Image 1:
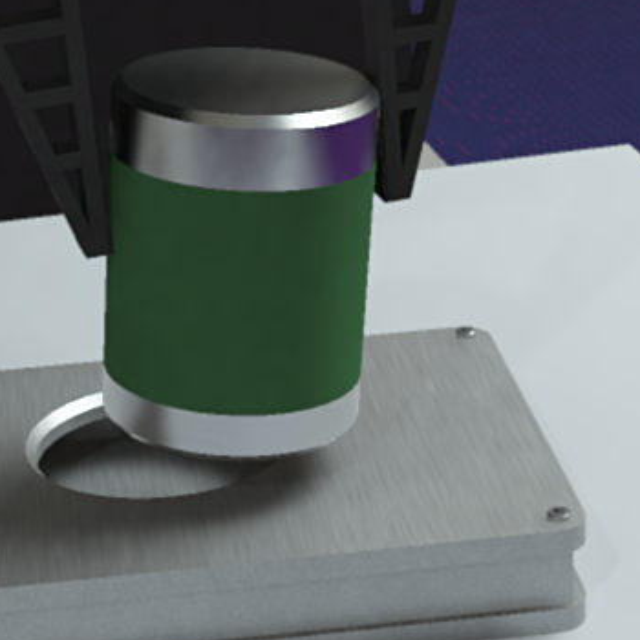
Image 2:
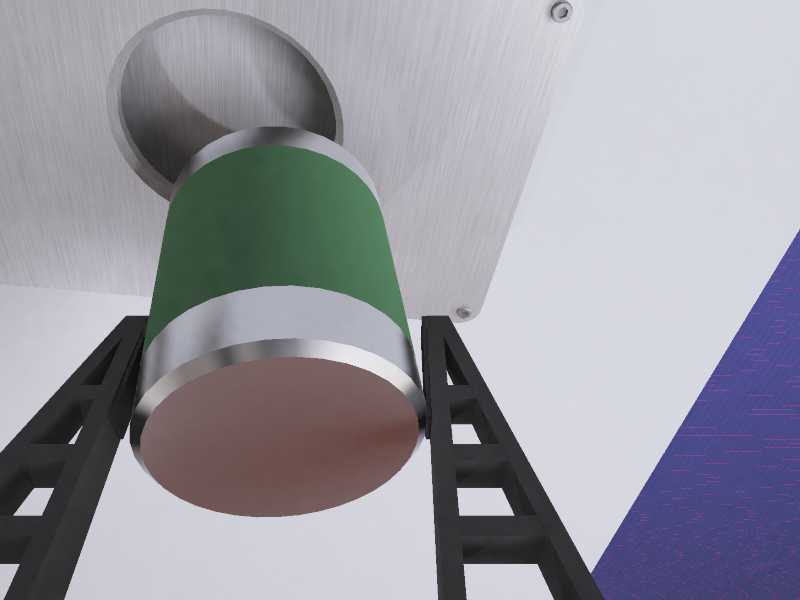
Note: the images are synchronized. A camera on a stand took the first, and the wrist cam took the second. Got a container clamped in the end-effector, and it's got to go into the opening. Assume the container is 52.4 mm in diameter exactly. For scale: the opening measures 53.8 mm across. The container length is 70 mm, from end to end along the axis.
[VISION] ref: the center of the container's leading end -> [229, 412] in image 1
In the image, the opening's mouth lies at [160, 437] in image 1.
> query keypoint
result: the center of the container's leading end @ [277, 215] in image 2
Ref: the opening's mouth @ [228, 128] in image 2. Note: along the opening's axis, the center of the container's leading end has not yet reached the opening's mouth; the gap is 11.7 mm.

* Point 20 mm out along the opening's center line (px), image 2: [215, 171]
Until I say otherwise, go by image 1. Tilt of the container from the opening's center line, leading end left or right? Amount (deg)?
Left, 6°
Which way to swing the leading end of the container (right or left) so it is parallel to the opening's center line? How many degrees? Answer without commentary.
Right, 6°
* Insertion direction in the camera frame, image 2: [-0.04, -0.68, 0.73]
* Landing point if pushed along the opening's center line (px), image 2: [281, 190]
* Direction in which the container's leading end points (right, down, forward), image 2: [-0.15, -0.68, 0.72]
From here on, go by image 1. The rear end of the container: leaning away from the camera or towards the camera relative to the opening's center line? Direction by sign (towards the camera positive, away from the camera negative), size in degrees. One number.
-1
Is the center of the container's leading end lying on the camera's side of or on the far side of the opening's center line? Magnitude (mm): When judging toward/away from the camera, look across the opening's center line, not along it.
Camera's side, 15.5 mm
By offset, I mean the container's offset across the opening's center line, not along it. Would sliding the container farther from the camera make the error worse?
No
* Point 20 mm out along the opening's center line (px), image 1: [153, 350]
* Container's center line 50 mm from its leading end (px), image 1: [241, 179]
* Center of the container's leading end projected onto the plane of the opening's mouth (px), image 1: [233, 463]
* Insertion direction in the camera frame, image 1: [0.06, 0.92, 0.40]
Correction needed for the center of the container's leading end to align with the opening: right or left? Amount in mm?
Left, 14.9 mm
